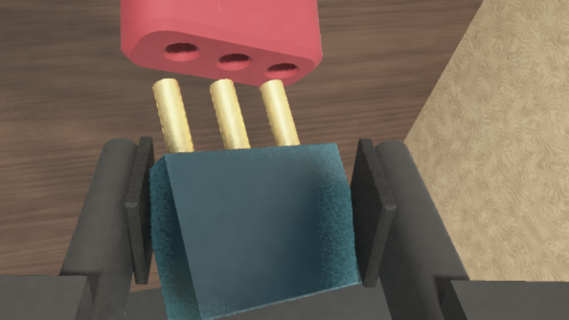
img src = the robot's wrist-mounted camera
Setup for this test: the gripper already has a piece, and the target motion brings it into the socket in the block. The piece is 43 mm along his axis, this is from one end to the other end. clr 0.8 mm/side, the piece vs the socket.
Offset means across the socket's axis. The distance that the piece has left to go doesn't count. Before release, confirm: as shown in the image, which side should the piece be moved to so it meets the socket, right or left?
Right
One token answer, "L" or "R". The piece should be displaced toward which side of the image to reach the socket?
R
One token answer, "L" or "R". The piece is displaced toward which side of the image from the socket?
L
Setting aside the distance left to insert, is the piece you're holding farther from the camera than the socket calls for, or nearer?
Nearer
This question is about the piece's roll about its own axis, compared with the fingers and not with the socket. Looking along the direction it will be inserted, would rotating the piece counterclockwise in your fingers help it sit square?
Yes
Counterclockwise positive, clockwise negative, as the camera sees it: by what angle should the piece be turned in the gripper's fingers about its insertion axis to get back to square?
28°
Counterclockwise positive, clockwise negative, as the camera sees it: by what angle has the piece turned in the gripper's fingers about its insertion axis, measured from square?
-28°
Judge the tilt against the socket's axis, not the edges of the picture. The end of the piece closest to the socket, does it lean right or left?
It leans left.
